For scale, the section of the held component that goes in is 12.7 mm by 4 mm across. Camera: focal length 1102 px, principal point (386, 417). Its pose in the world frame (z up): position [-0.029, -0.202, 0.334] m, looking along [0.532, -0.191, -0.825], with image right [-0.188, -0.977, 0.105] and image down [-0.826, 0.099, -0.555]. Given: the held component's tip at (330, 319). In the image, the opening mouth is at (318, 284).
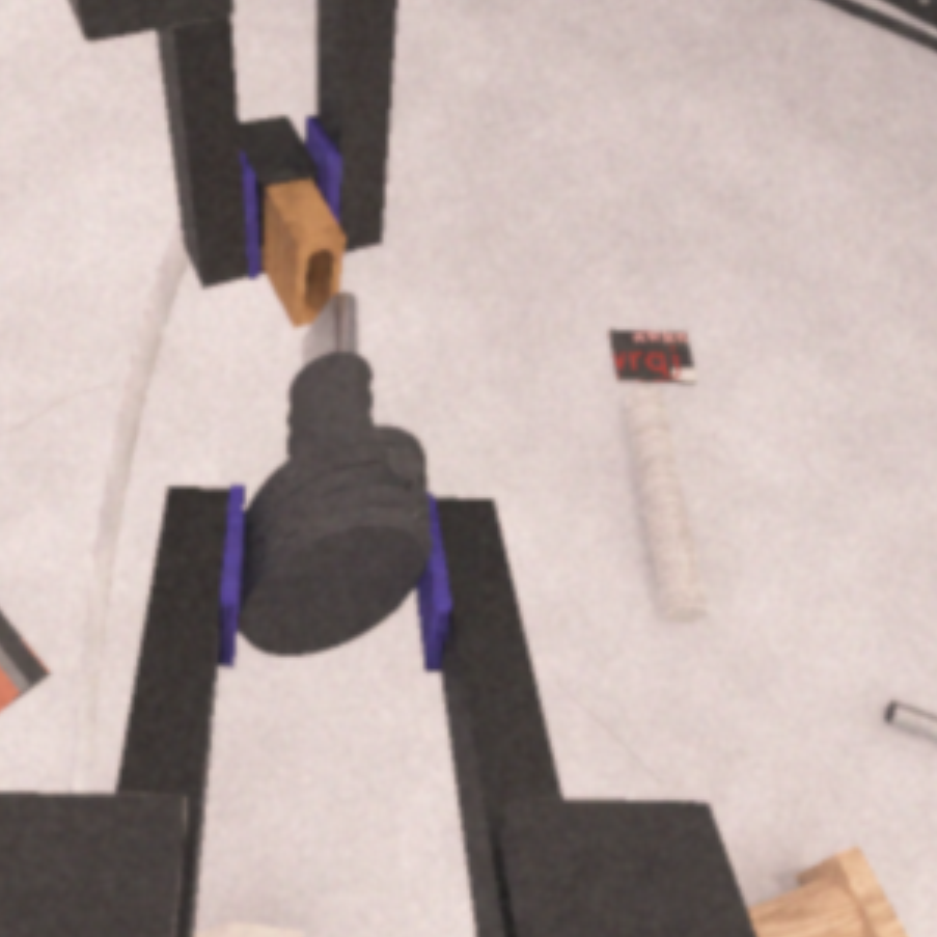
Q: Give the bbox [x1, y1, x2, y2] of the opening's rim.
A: [303, 249, 334, 317]
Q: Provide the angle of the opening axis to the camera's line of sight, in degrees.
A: 47 degrees
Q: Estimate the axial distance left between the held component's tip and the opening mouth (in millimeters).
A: 5.7 mm
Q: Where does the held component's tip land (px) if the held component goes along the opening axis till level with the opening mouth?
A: (316, 293)
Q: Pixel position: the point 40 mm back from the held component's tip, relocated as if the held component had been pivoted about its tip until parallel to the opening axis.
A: (449, 539)
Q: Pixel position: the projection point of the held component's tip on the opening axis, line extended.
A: (332, 310)
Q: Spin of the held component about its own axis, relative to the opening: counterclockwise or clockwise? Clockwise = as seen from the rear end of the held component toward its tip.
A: Clockwise
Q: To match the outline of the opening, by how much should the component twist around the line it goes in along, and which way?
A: Anticlockwise, 23°.
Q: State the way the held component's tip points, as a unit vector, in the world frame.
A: [0.98, -0.17, -0.11]
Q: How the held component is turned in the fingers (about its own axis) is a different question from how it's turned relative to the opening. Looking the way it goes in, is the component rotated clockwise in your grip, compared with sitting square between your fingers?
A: Yes
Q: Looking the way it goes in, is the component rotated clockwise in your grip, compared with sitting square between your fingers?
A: Yes
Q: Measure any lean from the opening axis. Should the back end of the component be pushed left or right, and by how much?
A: Right, 20°
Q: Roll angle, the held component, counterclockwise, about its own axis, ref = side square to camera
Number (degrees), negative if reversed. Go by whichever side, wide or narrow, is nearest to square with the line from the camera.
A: -27
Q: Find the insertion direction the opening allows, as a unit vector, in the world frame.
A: [0.97, 0.20, -0.12]
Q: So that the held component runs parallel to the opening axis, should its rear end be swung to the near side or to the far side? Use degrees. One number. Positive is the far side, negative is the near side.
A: 8
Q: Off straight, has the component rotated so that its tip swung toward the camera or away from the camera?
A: Away from the camera
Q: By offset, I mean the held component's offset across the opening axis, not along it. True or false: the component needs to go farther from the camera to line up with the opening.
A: False
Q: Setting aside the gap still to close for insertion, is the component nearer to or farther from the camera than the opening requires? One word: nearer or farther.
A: farther
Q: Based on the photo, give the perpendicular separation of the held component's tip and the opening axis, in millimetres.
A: 1.8 mm
